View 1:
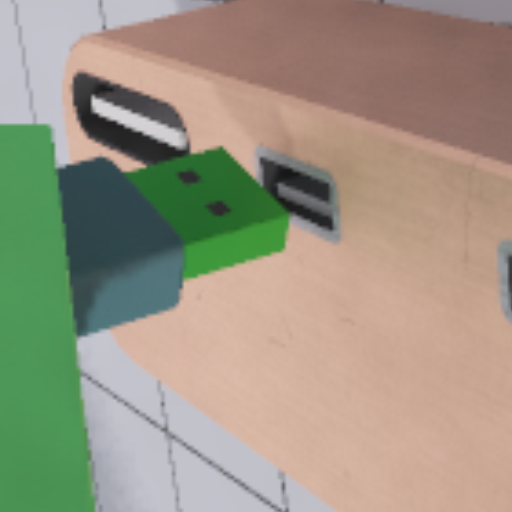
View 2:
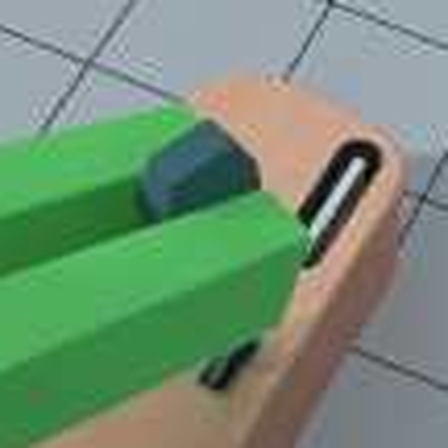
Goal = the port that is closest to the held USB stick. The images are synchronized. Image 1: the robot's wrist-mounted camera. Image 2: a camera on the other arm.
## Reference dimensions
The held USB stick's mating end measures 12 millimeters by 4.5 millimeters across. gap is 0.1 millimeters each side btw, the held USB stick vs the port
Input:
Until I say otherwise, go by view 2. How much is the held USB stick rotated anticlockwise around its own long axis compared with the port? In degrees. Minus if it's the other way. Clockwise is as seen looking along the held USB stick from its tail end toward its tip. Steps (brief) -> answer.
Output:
Across its tip, its midline runs from [204, 360] to [261, 318]
Matched to the port, that would run from [214, 367] to [250, 310]
So it's rolled about 22° clockwise
=> -22
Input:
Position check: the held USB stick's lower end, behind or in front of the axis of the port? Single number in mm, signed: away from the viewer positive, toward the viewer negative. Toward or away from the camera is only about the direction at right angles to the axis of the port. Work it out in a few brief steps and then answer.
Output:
View 2: tip at [233, 339], port at [228, 359]
View 1: tip at [253, 196], port at [296, 192]
Let g be the gap along the axis, d the offset away from view 2's camera, and s the offset to the right in view 2
s ≈ 1.3 mm
In view 2 it looks 3.1 mm out along the axis: 0.51 g + 0.86 d - 0.01 s = 3.1
In view 1 it looks 3.8 mm out along the axis: 0.88 g + 0.45 d + 0.15 s = 3.8
Solving: g = 3.2 mm, d = 1.7 mm
=> 1.7
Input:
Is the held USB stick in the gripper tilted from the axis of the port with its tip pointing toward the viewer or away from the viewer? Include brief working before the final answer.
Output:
Tip at [233, 339]
30 mm back along its center line: [208, 232]
If it were straight, that would be at [212, 225]
The difference has a component of 5.7 px toward the viewer
At about 6.02 px/mm, that's 5.7 / 6.02 = 0.9 mm
Its tail end leans asin(0.9 / 30) = 2° that way, so its tip points away from the viewer
=> away
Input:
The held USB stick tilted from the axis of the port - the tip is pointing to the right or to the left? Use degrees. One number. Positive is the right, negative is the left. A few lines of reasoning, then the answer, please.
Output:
Tip at [233, 339]
30 mm back along its center line: [208, 232]
If it were straight, that would be at [212, 225]
The difference has a component of 5.2 px to the left
At about 7.19 px/mm, that's 5.2 / 7.19 = 0.7 mm
Its tail end leans asin(0.7 / 30) = 1° that way, so its tip points to the right
=> 1
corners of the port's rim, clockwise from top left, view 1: [259, 155], [330, 183], [334, 232], [264, 201]
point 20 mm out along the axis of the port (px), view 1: [103, 245]
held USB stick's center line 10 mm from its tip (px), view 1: [161, 223]
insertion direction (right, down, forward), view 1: [0.94, -0.24, 0.25]
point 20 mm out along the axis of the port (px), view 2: [215, 291]
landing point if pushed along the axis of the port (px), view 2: [234, 349]
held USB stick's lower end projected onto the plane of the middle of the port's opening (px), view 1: [283, 188]
